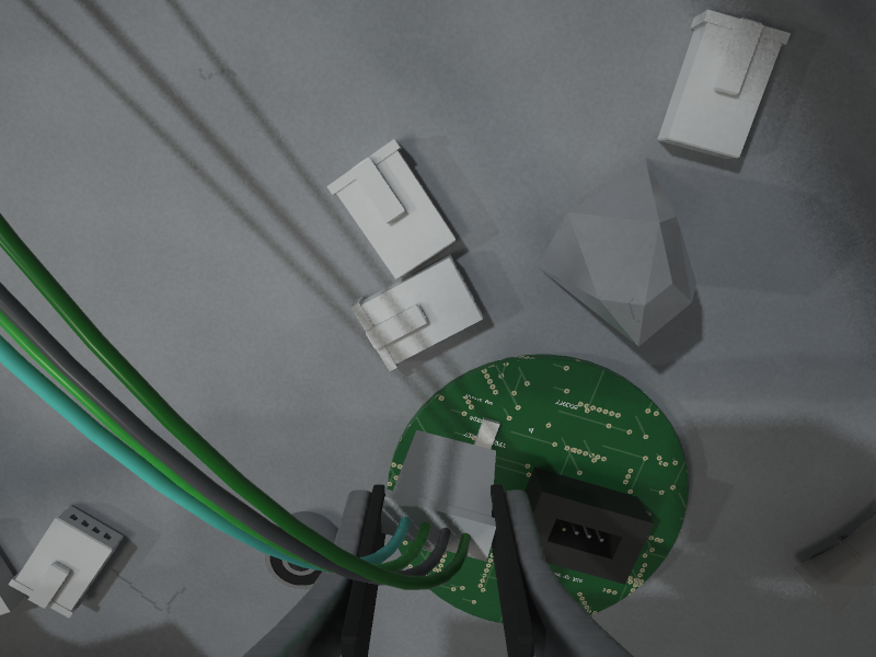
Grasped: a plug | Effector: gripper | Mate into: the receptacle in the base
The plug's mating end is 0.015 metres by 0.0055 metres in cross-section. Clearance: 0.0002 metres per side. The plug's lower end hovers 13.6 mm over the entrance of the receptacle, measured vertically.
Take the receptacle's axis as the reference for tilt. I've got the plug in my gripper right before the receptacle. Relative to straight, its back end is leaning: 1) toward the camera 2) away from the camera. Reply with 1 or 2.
1
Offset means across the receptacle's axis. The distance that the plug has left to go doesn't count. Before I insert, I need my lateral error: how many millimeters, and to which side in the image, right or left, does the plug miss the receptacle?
21 mm, left
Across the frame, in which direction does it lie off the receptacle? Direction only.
left
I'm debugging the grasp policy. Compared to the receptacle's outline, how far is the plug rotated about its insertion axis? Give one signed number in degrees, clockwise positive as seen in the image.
-5°
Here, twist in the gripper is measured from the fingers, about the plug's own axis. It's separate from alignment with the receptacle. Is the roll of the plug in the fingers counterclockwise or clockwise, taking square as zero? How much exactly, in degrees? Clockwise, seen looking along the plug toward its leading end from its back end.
12° clockwise
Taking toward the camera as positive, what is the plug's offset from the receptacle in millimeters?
35 mm
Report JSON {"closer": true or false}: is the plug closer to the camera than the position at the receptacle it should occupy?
{"closer": true}
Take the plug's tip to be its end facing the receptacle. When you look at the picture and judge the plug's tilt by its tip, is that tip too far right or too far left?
The tip is too far right.
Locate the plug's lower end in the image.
[453, 452]
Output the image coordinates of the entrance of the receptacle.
[584, 539]
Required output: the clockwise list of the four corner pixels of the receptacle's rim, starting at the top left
[556, 518], [622, 537], [612, 559], [547, 541]
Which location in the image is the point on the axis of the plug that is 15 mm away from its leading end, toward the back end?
[443, 497]
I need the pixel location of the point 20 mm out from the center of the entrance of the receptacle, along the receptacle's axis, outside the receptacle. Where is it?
[611, 606]
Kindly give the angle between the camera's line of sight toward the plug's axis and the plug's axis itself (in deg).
28
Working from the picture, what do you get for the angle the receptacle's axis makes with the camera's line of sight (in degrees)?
38
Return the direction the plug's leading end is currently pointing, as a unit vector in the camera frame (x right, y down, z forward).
[0.13, -0.24, 0.96]
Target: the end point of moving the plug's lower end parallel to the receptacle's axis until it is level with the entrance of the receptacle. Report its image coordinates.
[451, 421]
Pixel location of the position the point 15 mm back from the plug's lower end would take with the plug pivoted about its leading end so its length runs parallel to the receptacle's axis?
[455, 498]
